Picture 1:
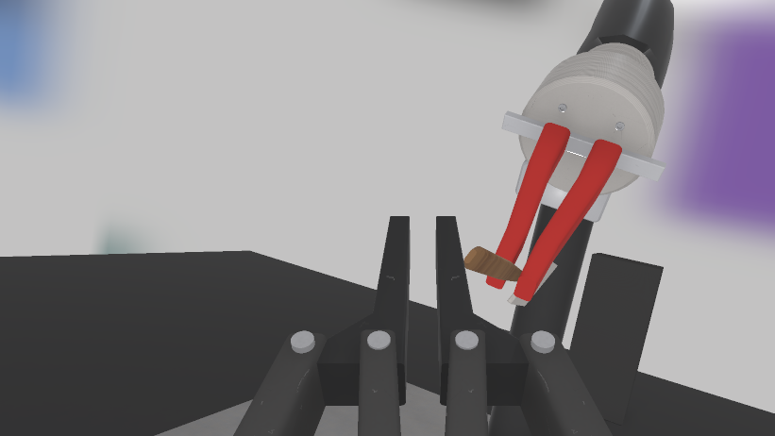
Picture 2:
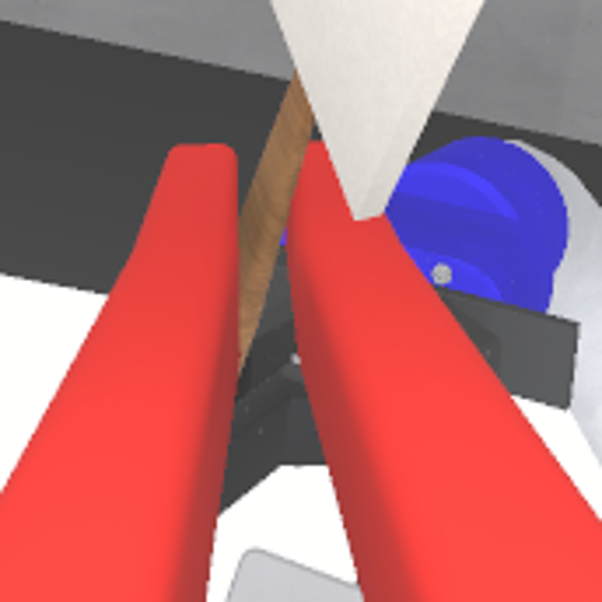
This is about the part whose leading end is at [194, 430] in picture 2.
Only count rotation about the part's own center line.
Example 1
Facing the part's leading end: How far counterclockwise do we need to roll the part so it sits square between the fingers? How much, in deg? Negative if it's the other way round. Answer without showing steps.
16
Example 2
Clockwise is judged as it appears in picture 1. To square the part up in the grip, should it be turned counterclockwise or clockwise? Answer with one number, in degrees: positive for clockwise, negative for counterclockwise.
-16
